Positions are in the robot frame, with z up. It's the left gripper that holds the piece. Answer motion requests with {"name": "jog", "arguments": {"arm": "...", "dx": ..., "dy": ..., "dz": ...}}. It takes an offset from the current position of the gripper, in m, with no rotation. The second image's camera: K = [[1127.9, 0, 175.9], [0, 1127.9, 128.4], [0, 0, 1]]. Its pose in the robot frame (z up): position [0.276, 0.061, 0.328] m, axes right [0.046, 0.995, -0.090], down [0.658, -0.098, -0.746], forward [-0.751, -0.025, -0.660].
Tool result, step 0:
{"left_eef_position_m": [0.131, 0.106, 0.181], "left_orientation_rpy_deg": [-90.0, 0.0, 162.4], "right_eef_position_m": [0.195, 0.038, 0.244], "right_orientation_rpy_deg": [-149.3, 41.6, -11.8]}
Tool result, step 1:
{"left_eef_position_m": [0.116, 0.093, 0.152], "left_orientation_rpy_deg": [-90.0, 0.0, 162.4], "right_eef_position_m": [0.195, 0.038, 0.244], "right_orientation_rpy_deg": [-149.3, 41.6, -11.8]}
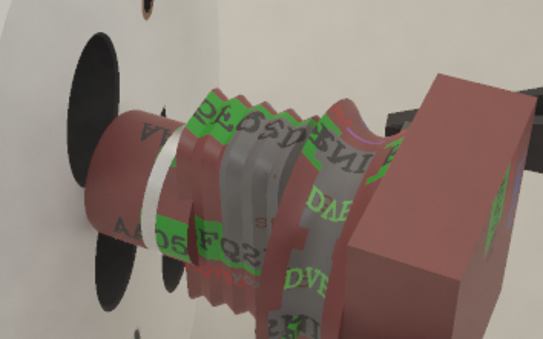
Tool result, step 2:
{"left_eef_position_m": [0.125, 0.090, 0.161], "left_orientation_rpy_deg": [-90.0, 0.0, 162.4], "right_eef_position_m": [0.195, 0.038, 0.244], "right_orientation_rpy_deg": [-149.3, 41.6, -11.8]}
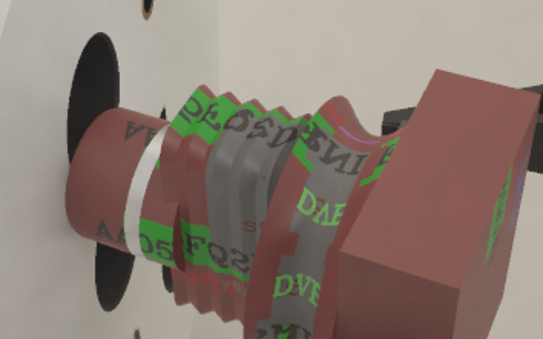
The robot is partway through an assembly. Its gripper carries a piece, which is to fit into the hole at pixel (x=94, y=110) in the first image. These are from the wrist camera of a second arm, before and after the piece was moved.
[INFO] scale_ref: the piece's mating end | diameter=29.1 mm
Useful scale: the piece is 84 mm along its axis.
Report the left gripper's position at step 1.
[0.116, 0.093, 0.152]

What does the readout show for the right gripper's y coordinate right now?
0.038 m
